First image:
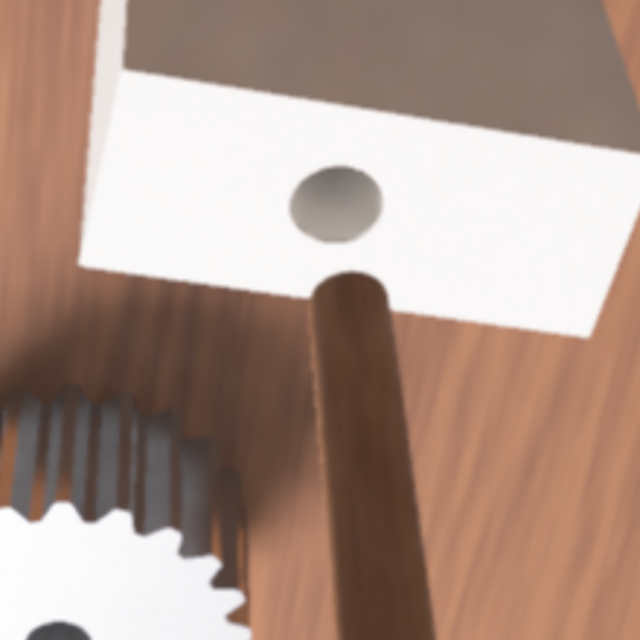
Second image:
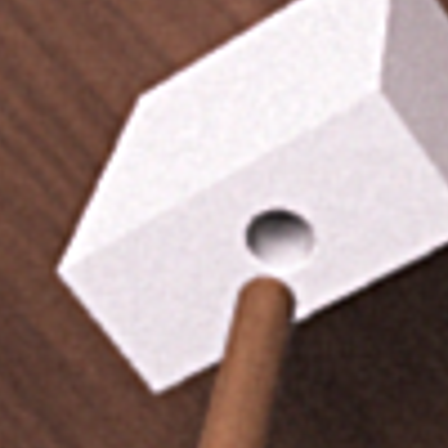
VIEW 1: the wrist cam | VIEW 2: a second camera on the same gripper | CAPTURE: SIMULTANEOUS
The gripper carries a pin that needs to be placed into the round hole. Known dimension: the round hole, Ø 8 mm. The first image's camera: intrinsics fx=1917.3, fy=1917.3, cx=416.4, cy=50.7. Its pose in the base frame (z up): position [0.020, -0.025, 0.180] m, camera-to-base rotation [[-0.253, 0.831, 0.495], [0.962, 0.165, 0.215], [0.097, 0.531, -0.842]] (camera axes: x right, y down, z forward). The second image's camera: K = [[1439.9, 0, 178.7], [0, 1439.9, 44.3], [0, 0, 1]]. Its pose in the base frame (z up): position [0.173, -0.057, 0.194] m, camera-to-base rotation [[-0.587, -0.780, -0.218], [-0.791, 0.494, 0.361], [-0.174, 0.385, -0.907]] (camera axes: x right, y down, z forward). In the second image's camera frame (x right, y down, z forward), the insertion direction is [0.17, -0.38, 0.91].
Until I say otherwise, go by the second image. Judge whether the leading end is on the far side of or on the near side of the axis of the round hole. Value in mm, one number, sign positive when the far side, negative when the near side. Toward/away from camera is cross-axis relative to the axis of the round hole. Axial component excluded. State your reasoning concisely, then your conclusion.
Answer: The second image: leading end at (266, 301), round hole at (280, 240)
The first image: leading end at (349, 301), round hole at (338, 204)
Let g be the gap along the axis, d the offset away from the second image's camera, and s the offset to the right in the second image
s ≈ 0.0 mm
In the second image it looks 6.7 mm out along the axis: 0.52 g + 0.86 d = 6.7
In the first image it looks 7.7 mm out along the axis: 0.6 g - 0.35 d - 0.72 s = 7.7
Solving: g = 12.8 mm, d = 0.0 mm
Answer: 0.0
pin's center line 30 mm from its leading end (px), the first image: (380, 595)
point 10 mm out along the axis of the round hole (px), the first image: (345, 279)
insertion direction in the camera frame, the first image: [-0.10, -0.53, 0.84]
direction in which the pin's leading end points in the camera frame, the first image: [-0.10, -0.53, 0.84]
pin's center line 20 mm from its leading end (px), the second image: (241, 417)
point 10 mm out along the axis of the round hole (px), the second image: (270, 287)
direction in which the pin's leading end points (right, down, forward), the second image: [0.17, -0.39, 0.91]
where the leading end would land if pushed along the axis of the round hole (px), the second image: (279, 241)
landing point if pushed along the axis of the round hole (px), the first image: (338, 204)
